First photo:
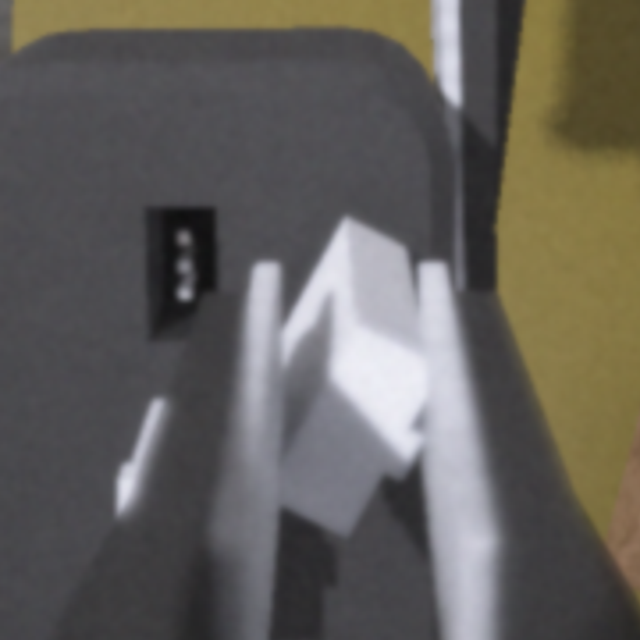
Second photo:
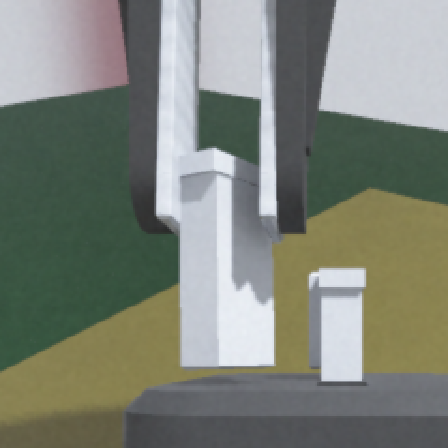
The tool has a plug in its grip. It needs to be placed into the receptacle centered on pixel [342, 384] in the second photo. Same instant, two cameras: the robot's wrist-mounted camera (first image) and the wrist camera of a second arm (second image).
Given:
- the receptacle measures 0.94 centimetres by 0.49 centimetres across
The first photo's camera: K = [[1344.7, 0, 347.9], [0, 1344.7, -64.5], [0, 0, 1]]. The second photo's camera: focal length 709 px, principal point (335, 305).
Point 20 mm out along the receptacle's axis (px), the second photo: (342, 180)
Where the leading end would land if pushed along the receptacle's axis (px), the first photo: (343, 280)
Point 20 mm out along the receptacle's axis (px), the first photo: (136, 402)
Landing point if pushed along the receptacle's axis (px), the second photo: (229, 383)
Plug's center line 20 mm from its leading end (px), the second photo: (226, 168)

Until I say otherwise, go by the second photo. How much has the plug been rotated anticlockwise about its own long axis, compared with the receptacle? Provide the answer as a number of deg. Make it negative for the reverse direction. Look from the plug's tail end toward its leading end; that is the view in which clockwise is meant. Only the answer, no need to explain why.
-28.6
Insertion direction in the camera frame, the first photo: [0.00, -0.09, 1.00]
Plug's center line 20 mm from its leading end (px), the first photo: (352, 429)

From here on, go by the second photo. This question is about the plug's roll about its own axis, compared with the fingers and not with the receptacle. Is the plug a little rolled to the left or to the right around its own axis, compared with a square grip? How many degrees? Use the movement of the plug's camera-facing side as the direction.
Left, 28.7°
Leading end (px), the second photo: (229, 368)

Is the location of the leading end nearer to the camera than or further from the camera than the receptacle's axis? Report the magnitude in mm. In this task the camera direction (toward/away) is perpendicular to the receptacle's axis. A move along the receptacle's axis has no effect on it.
Further, 1.4 mm

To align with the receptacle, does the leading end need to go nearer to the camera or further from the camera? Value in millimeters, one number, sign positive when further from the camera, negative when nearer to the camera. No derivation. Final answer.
-1.4

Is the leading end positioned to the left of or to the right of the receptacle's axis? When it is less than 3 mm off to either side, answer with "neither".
Left

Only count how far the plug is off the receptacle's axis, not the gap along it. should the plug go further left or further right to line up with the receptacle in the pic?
further right
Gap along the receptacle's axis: 1.5 mm
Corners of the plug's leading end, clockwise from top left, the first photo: (345, 215), (404, 246), (341, 359), (282, 330)
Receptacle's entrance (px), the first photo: (182, 273)

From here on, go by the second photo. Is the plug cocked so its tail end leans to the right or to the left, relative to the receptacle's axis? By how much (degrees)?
Left, 1.4°
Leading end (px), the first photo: (343, 288)

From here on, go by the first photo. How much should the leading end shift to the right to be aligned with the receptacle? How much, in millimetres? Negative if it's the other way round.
-11.0

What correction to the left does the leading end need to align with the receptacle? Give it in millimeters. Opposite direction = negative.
11.0
